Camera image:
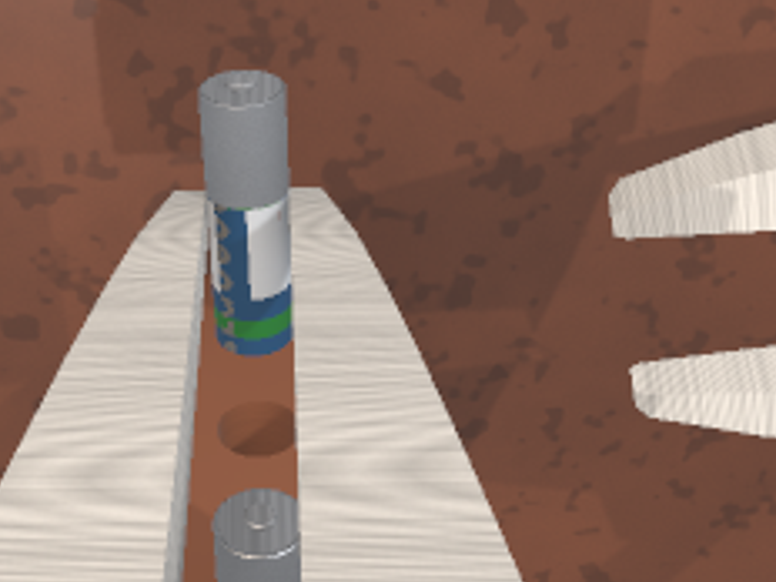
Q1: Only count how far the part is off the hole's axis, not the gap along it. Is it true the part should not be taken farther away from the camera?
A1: Yes
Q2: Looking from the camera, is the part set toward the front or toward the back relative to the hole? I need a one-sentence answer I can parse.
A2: It is set toward the back.
